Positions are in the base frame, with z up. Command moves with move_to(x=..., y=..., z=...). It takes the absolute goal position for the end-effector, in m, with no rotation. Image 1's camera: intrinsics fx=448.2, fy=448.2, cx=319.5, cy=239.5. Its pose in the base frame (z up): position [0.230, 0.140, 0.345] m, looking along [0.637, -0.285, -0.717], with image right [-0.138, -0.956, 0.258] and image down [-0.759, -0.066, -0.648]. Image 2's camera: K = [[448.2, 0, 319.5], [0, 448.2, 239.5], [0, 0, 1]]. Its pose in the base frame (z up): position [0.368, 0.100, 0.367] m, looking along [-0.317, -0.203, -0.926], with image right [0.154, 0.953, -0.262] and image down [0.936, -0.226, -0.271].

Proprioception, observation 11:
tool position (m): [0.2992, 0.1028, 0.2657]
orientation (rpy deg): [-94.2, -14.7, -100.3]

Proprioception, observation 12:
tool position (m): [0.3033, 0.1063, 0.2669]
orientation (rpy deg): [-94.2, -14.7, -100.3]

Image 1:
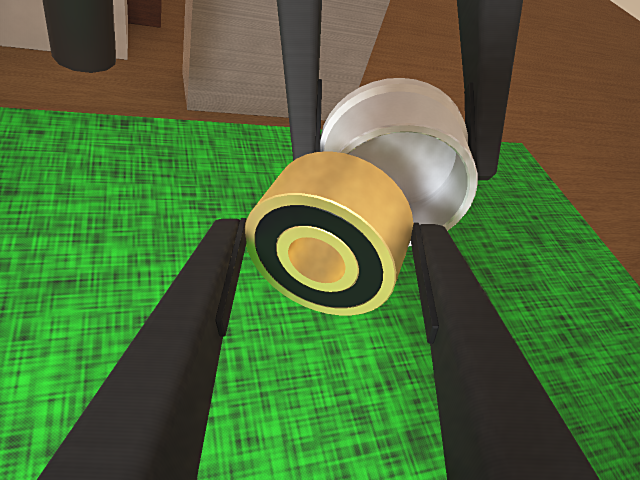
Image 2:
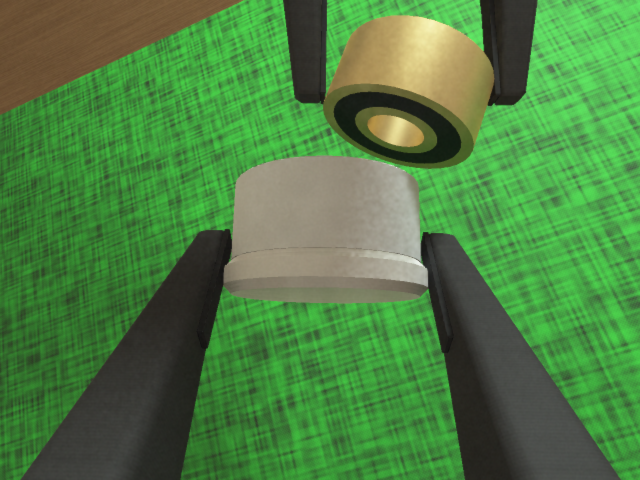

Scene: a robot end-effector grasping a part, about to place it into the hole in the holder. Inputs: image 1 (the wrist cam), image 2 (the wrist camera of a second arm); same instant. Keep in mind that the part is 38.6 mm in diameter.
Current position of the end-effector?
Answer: [0.3033, 0.1063, 0.2669]
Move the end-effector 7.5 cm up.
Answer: move_to(x=0.3033, y=0.1063, z=0.3419)
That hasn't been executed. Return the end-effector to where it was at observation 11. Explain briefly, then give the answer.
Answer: Now at [0.3033, 0.1063, 0.2669]
Move by [-0.0041, -0.0035, -0.0012]
x: 0.3033 - 0.0041 = 0.2992
y: 0.1063 - 0.0035 = 0.1028
z: 0.2669 - 0.0012 = 0.2657
=> move_to(x=0.2992, y=0.1028, z=0.2657)
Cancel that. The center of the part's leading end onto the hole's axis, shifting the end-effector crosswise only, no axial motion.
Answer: move_to(x=0.3000, y=0.0895, z=0.2683)
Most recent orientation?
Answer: [-94.2, -14.7, -100.3]
